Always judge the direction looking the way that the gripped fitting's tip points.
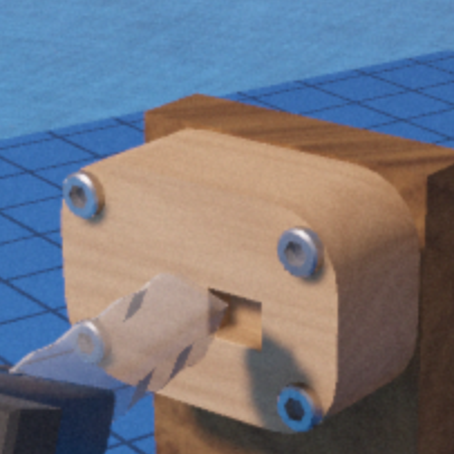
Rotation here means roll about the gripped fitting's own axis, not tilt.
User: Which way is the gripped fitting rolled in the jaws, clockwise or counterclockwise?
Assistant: Clockwise
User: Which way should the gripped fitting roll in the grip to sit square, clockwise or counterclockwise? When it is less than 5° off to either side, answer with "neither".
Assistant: Counterclockwise
